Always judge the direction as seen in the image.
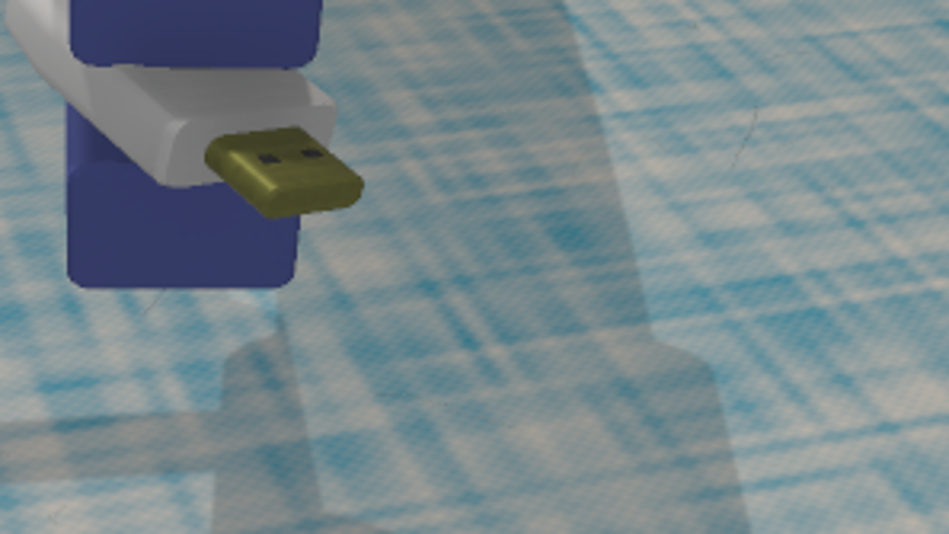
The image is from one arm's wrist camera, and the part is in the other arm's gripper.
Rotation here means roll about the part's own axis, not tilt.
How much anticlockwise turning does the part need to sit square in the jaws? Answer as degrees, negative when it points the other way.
16.9
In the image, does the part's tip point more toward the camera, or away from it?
Toward
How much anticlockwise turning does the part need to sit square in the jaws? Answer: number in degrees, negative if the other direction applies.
16.9
